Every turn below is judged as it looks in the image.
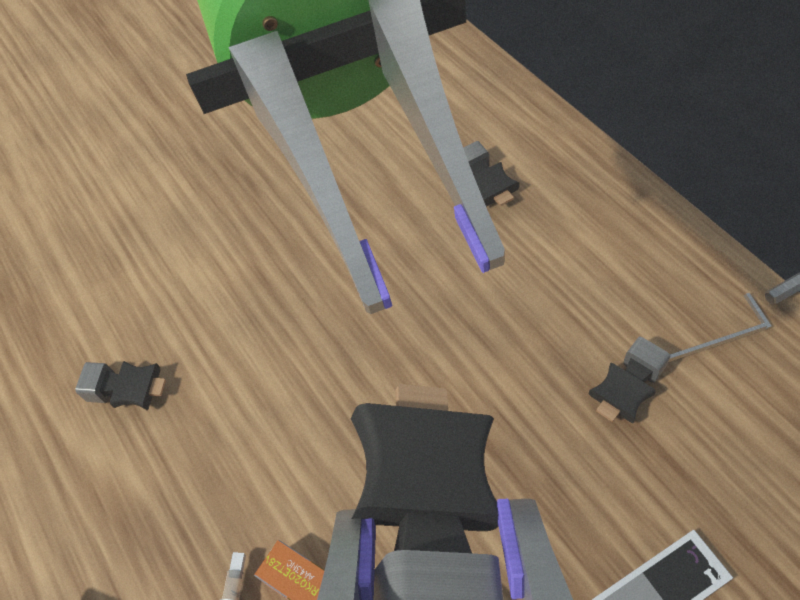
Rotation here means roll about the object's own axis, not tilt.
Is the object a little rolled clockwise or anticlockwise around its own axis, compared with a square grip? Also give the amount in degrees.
clockwise, 19°

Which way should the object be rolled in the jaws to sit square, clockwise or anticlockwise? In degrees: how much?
anticlockwise, 19°
